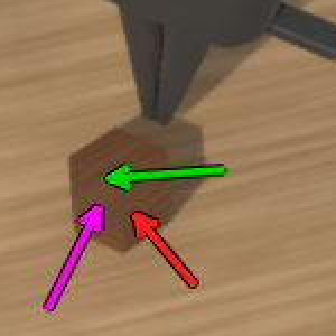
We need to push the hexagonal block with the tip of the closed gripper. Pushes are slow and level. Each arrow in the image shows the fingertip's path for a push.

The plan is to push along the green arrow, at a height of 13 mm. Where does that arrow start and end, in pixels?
From [222, 169] to [109, 178]

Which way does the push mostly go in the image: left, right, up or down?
left

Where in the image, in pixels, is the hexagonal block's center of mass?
[119, 191]

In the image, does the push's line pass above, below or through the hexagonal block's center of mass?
Above it

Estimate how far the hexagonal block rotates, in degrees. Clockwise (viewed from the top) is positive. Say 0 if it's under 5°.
-35
